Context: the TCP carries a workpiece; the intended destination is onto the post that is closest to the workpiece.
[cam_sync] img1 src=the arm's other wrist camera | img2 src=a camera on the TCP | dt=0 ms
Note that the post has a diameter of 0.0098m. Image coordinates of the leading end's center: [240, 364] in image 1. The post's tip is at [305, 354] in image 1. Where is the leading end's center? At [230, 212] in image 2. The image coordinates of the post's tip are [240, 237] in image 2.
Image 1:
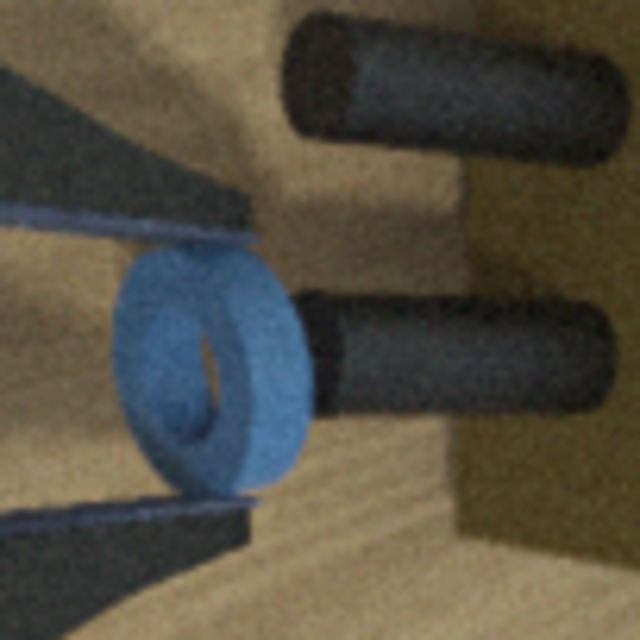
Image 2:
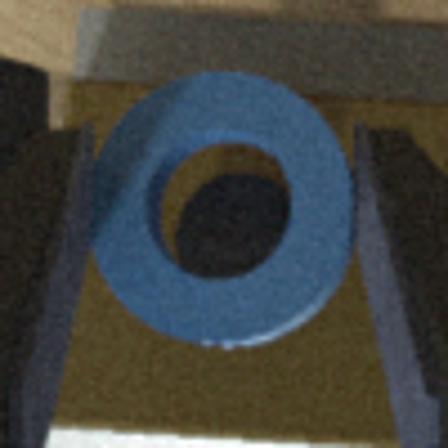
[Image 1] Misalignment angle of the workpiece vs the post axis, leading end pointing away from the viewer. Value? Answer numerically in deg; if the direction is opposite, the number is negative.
-1
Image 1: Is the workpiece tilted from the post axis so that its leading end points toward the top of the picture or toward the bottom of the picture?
Up
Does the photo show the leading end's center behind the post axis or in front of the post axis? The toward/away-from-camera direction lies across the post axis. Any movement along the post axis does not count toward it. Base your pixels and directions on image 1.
Behind
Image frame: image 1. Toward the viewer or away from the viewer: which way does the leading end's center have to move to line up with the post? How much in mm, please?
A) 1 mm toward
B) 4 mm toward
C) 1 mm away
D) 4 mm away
A
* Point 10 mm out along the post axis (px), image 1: [190, 353]
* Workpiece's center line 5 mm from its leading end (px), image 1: [182, 375]
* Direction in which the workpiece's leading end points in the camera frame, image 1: [0.70, -0.18, 0.69]
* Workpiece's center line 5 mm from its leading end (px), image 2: [218, 204]
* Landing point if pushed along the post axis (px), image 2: [230, 218]
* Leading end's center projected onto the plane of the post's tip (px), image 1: [294, 364]
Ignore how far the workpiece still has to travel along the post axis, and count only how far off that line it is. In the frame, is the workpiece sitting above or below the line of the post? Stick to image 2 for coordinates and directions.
Above
